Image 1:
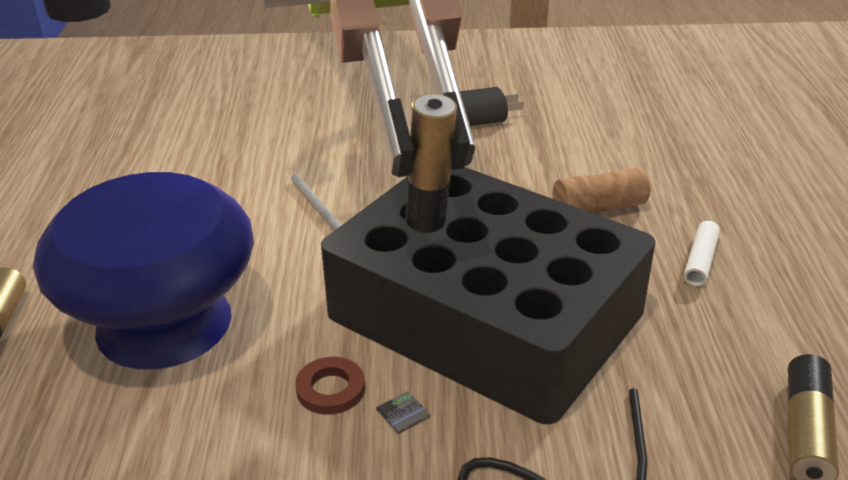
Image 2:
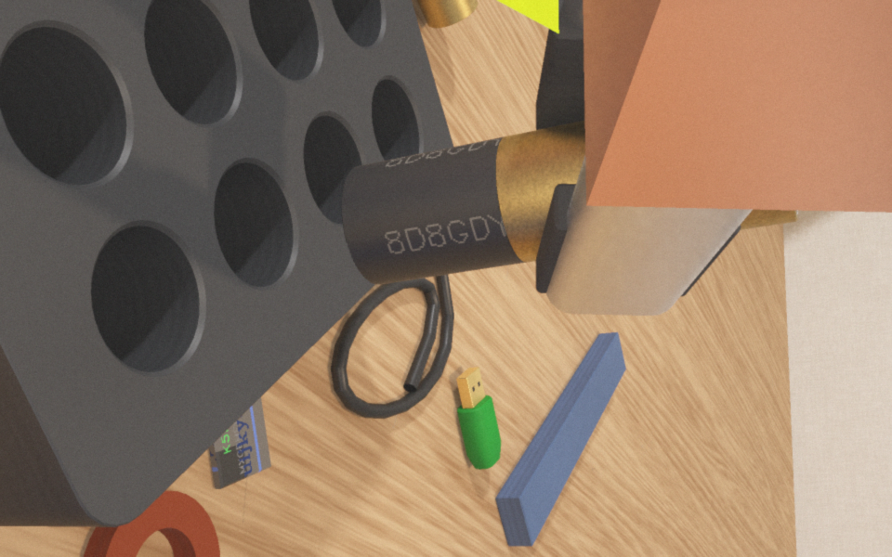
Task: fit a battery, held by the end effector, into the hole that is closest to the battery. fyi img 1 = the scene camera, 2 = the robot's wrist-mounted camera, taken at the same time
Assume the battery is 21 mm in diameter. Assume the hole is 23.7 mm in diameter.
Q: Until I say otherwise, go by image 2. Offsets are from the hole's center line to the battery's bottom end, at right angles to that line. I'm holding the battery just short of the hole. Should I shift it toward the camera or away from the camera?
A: I should shift it away from the camera.

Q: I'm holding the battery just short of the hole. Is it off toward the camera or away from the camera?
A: It's off toward the camera.

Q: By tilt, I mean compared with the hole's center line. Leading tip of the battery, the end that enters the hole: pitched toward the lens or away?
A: Toward the lens

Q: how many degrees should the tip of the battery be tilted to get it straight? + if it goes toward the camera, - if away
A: -6°

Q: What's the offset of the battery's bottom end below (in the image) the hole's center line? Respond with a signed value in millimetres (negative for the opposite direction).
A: 3.4

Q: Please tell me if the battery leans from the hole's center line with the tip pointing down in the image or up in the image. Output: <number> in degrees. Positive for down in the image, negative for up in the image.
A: 1

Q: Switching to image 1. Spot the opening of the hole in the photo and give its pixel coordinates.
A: (433, 258)

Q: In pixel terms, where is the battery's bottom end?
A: (425, 220)

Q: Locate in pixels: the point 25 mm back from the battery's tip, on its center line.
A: (428, 181)

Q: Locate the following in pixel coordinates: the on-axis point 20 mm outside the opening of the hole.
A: (433, 227)

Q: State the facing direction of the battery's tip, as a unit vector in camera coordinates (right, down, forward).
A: [-0.06, 0.76, 0.65]

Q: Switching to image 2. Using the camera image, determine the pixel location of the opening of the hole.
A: (259, 224)

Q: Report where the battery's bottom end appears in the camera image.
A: (368, 225)

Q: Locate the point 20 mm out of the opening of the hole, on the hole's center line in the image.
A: (348, 209)

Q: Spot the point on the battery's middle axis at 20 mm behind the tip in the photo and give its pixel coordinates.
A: (475, 206)

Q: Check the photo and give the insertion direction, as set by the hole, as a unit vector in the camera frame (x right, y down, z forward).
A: [-0.89, 0.11, 0.45]

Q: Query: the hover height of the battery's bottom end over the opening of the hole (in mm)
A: 25.0

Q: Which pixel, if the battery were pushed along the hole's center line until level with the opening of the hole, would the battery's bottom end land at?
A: (254, 243)

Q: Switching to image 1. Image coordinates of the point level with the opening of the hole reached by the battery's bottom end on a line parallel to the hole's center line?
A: (425, 258)

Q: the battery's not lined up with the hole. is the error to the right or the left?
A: to the left

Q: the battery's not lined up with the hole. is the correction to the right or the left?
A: to the right
